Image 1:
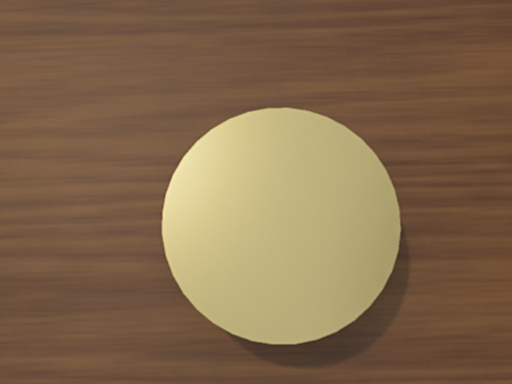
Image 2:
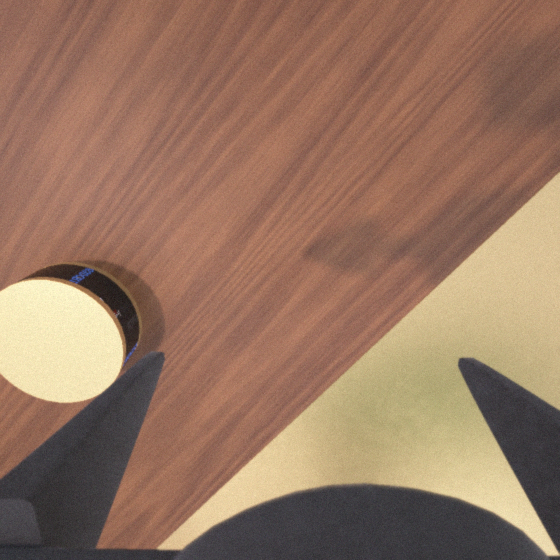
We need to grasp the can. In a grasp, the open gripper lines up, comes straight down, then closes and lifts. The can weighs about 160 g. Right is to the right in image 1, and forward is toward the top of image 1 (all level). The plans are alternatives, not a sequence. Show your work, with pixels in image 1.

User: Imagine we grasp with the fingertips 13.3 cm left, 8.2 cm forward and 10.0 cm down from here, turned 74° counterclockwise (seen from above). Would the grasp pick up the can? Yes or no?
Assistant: Open fingertips: (149, 290) and (408, 170)
Their height above the table: 2.2 cm
Way in: clear.
The fingers overlap it by 1.3 cm from their tips.
Width at the pads: 8.4 cm
Once gripped, the pads press on it head-on.
Weight: about 160 g
Center of mass: (279, 227), 0.2 cm horizontally from the middle of where it's gripped
The pads can hold that.
Answer: Yes

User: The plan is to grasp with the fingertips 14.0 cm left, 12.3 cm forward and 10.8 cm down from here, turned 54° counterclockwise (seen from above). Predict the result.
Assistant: Open fingertips: (128, 142) and (394, 117)
Their height above the table: 1.4 cm
Way in: clear.
The fingers overlap it by 2.1 cm from their tips.
They meet a corner or a slope.
That's too steep for friction to hold.
Answer: It slips out as the fingers close.

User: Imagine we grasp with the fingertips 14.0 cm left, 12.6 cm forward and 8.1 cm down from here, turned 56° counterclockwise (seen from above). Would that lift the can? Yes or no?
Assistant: Open fingertips: (113, 120) and (411, 82)
Their height above the table: 4.1 cm
Way in: clear.
Between the pads: nothing. They close 0.6 cm short of it.
Answer: No
